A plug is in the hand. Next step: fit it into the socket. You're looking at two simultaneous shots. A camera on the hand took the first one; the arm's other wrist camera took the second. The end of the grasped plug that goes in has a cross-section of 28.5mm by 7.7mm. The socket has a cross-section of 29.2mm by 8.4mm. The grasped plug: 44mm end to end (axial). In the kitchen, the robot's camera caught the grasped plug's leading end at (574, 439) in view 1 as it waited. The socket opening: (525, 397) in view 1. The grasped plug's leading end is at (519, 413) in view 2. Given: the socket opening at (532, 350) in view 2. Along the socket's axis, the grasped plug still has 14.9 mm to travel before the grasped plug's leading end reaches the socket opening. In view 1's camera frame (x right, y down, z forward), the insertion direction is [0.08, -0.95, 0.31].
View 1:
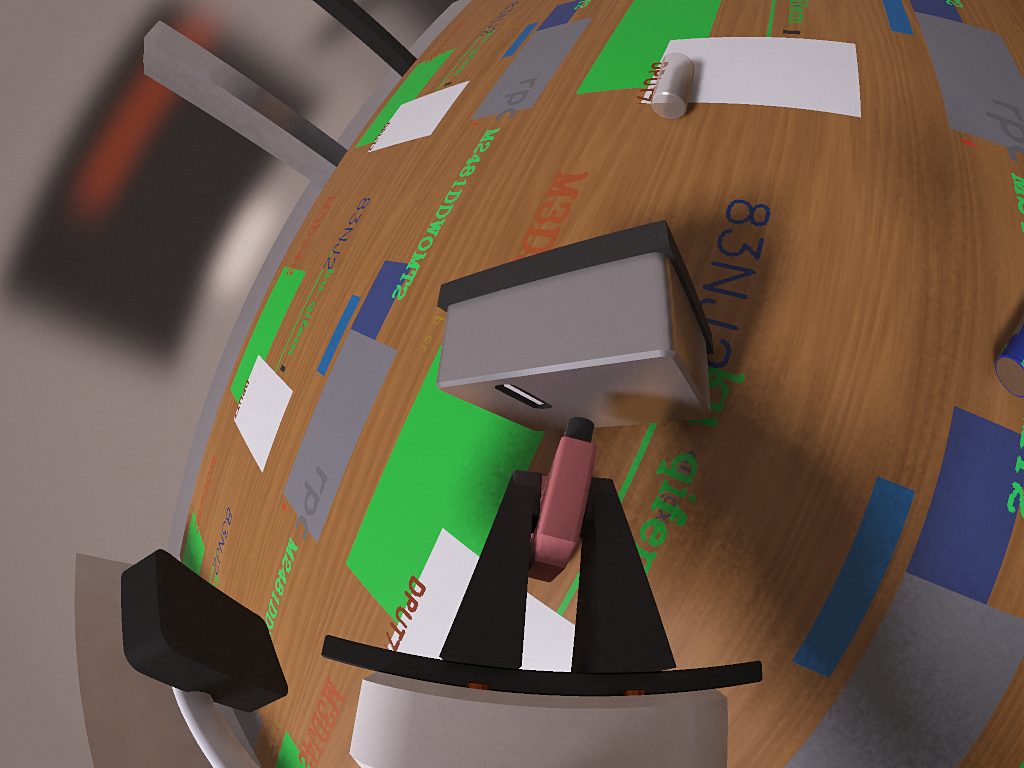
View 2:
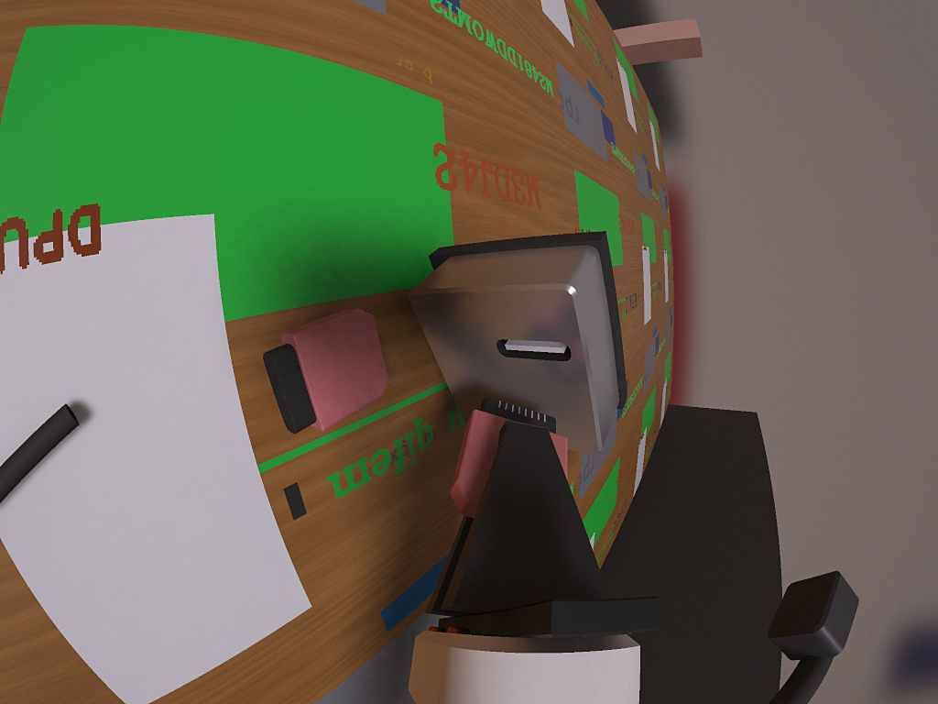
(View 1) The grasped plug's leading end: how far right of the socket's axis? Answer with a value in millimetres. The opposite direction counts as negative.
+17.3

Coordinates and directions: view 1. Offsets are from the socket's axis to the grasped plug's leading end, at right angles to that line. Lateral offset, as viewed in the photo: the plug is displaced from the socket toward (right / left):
Right

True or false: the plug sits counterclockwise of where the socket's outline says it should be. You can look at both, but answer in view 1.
False.

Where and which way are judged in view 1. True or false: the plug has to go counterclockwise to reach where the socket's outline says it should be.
True.

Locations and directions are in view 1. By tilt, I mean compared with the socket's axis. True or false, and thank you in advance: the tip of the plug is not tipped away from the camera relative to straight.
False

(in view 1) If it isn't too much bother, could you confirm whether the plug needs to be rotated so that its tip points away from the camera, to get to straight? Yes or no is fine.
No

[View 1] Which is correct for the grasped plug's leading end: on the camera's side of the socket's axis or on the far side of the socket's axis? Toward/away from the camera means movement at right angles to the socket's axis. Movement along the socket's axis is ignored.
camera's side
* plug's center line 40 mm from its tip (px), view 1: (546, 560)
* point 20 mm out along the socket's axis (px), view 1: (520, 455)
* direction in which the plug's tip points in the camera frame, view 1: [0.26, -0.78, 0.57]
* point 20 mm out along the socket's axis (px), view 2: (509, 387)
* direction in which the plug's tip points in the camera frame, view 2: [0.17, -0.60, 0.79]
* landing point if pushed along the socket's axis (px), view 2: (534, 386)
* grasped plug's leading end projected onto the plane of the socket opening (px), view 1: (576, 395)

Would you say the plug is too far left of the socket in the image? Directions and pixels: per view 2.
No
